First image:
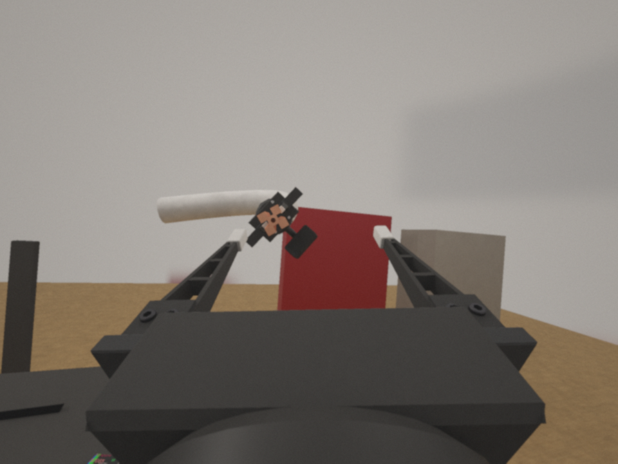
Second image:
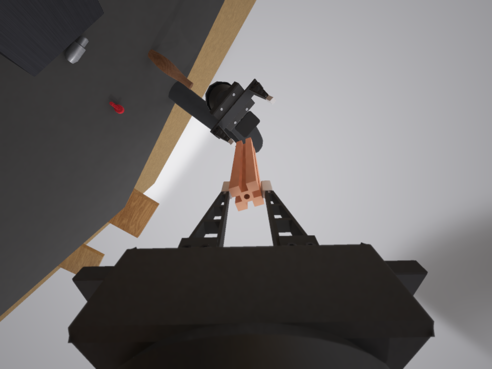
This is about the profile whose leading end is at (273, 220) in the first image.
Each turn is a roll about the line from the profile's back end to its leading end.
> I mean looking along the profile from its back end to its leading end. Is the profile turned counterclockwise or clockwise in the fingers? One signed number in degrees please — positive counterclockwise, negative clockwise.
17
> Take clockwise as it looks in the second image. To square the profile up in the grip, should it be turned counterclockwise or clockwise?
clockwise
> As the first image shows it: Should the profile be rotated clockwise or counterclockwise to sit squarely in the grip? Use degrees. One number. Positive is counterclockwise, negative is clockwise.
17
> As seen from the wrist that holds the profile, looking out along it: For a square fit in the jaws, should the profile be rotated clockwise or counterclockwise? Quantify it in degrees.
17 deg clockwise
